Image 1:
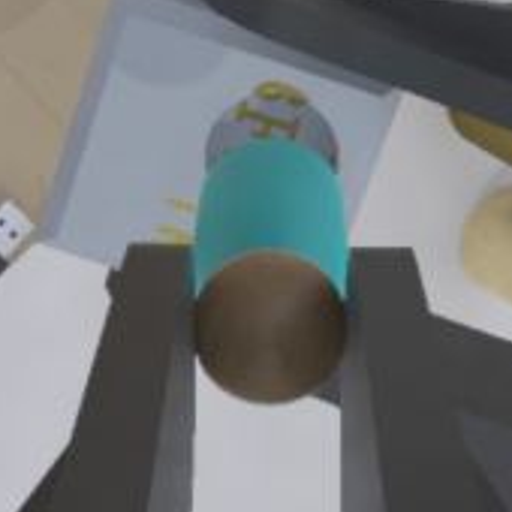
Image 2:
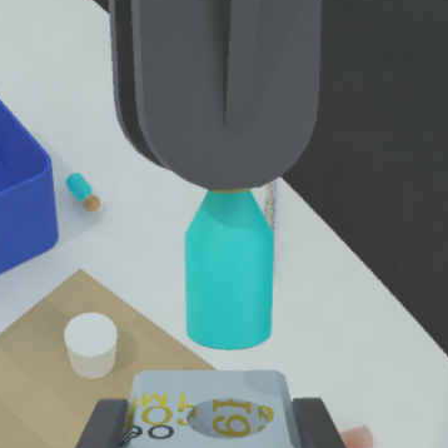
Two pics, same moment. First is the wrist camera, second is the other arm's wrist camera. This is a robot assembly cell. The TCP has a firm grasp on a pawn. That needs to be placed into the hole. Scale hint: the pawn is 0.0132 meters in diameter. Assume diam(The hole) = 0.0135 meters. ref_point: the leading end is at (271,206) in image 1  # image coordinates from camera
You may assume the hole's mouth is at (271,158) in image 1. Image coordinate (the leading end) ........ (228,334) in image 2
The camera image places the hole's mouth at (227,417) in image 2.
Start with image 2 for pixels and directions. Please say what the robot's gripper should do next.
It's lined up and straight, so push it straight in.

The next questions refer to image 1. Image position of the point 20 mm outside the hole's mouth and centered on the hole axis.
(270,226)

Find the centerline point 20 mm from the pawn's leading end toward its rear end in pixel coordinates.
(269,289)

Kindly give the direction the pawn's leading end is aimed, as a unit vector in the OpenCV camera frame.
[0.00, -0.30, 0.95]

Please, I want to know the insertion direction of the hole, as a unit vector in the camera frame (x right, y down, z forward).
[0.01, -0.30, 0.95]

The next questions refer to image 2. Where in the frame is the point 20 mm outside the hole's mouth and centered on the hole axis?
(228,302)

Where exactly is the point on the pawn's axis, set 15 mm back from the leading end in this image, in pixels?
(229,239)

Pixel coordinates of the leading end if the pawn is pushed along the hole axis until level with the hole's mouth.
(228,417)

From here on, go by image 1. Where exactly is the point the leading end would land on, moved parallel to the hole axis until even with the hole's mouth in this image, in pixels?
(271,157)

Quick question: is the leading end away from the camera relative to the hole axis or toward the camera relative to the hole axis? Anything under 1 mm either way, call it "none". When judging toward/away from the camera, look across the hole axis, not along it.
none
